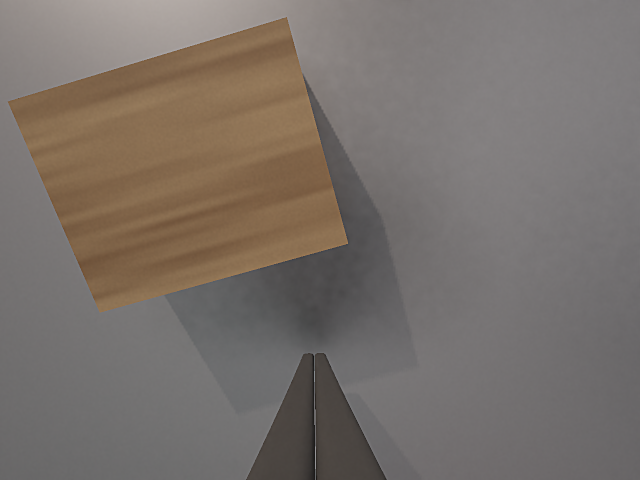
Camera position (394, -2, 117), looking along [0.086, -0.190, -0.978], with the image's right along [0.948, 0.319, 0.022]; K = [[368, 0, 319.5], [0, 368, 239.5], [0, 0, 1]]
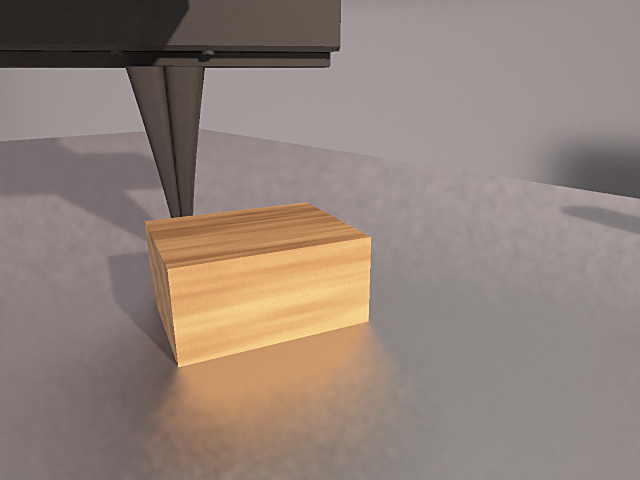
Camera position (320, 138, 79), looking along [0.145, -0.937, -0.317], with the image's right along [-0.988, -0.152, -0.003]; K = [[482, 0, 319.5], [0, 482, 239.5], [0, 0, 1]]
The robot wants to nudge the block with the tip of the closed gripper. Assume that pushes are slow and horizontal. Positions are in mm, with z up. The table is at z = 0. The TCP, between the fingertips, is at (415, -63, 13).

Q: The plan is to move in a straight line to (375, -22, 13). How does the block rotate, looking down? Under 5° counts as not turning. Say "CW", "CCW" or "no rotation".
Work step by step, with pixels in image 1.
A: The push goes from (314, 370) to (225, 207).
In image 1, it goes mostly up.
The center of mass is at (205, 173).
The push's line passes through the center of mass.
Pushing up, through the center of mass, slides it with almost no turn.
Answer: no rotation
